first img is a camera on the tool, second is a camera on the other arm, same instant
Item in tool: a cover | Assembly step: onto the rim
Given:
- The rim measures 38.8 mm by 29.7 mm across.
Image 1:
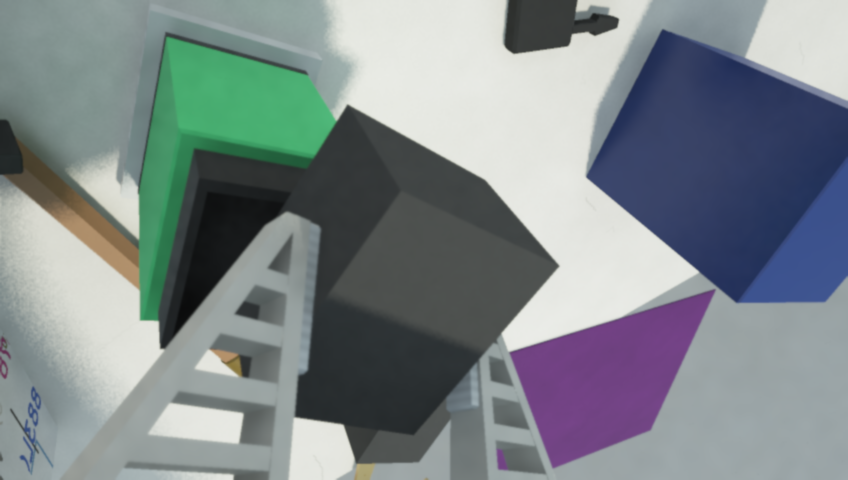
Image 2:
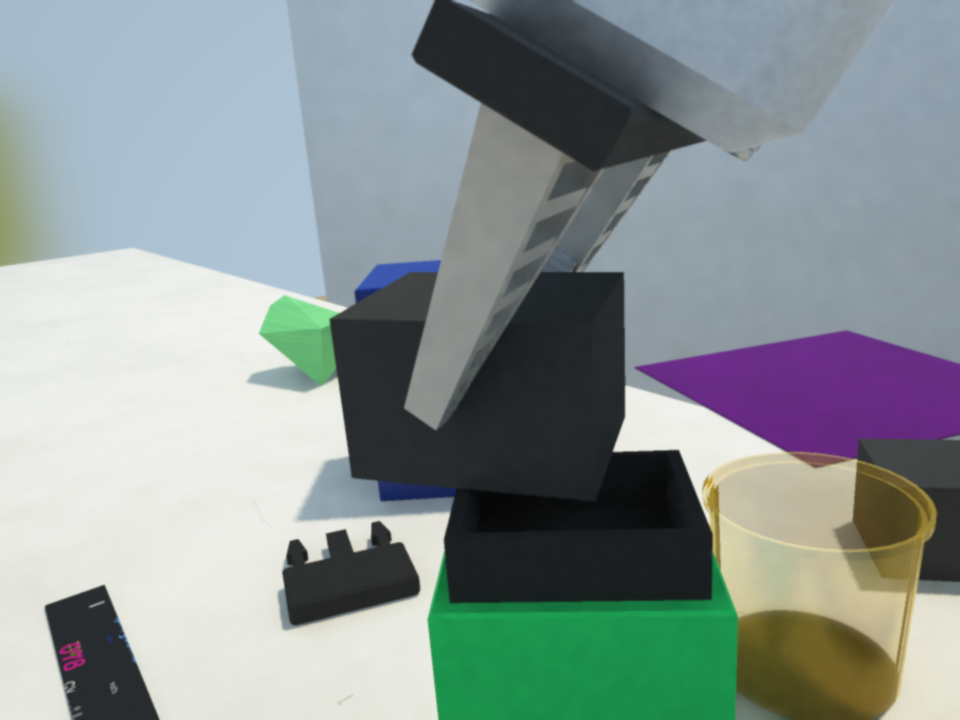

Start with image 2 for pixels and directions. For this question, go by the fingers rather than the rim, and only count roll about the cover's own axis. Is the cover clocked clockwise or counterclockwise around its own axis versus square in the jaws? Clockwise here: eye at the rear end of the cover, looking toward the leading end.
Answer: counterclockwise
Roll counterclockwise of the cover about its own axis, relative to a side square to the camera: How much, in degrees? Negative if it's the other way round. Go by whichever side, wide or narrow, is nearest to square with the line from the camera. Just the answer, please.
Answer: -19
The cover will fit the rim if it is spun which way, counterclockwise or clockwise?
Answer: counterclockwise
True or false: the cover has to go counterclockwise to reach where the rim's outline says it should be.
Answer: True.
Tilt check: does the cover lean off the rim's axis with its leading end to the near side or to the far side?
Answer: far side
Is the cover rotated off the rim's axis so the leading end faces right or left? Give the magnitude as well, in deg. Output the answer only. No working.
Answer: 0°
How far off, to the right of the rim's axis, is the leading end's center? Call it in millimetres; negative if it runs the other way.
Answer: -12.7
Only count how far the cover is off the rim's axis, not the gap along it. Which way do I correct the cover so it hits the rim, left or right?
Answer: right
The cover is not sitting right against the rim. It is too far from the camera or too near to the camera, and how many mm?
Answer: Too far from the camera, by 17.0 mm.
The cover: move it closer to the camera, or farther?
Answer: Closer
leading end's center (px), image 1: [361, 232]
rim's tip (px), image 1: [260, 277]
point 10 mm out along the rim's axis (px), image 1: [269, 311]
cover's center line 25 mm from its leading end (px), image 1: [400, 318]
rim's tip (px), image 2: [572, 490]
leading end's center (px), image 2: [496, 446]
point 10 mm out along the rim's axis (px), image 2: [570, 433]
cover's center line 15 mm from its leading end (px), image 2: [491, 370]
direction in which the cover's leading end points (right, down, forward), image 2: [0.07, 0.94, 0.32]
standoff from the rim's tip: 1.0 mm
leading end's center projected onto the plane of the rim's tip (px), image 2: [497, 451]
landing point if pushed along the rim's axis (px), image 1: [359, 229]
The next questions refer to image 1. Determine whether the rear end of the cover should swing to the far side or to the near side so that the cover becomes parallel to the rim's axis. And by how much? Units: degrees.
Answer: far side, 1°
